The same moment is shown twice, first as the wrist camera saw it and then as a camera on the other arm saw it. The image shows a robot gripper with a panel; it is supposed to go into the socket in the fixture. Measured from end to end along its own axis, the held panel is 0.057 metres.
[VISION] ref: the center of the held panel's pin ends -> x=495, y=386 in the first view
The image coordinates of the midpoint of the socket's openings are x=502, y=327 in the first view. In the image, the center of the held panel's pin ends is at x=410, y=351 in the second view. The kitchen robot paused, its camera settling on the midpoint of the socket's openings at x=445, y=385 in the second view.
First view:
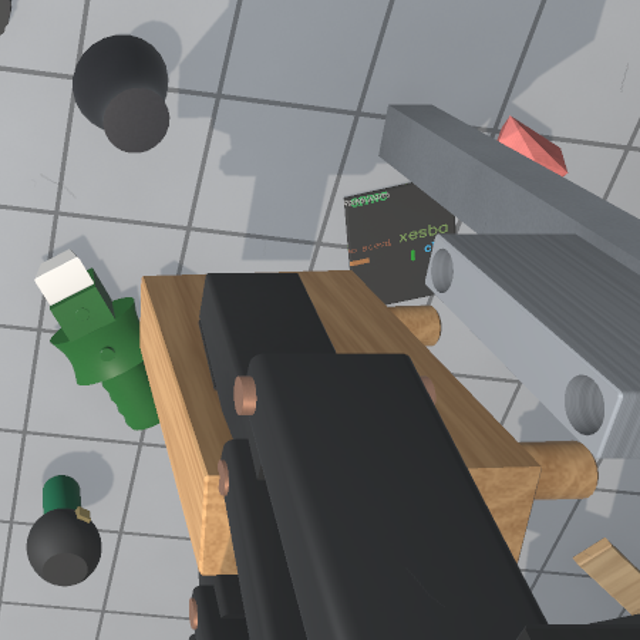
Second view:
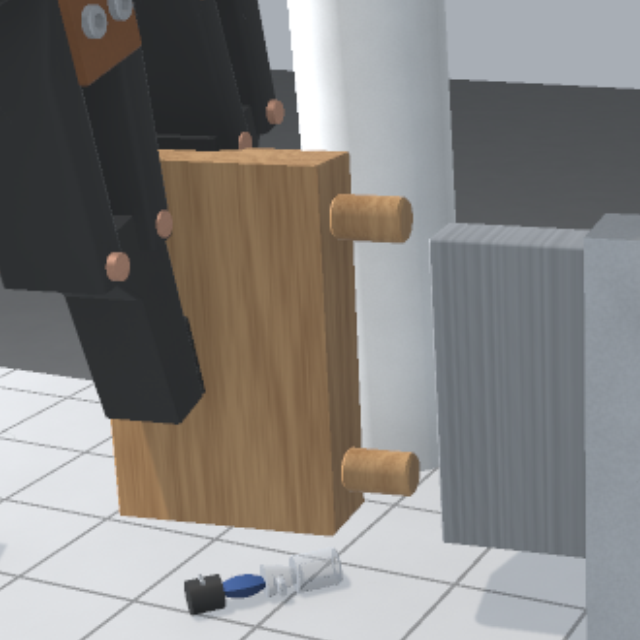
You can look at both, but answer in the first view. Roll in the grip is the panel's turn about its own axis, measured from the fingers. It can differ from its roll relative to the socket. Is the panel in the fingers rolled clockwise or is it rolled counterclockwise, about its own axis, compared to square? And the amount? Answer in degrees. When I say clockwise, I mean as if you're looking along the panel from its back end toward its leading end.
15° counterclockwise
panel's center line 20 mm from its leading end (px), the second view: x=306, y=343
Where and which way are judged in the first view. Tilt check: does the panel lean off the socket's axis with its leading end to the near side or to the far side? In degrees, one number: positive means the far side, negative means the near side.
-1
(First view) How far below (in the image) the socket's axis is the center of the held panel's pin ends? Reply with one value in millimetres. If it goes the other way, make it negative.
10
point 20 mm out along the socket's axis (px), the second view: x=345, y=377
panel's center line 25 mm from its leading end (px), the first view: x=349, y=390
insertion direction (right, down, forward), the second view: [0.97, 0.08, -0.25]
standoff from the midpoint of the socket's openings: 4 mm
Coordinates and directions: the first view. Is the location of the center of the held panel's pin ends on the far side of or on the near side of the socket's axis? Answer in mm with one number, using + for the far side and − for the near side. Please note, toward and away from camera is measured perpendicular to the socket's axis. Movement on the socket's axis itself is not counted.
-4
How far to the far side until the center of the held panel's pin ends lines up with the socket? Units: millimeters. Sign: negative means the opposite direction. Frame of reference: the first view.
4
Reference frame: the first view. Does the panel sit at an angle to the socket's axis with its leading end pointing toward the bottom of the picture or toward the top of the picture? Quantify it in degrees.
1° up
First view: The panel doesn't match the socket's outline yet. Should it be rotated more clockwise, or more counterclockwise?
It should be rotated more clockwise.
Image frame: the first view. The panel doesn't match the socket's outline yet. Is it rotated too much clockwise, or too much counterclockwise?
It's rotated too much counterclockwise.
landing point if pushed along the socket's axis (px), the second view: x=431, y=352
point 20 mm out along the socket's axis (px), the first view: x=390, y=328
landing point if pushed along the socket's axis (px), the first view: x=519, y=386
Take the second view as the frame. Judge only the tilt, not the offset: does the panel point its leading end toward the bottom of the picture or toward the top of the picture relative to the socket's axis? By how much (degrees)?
1° up
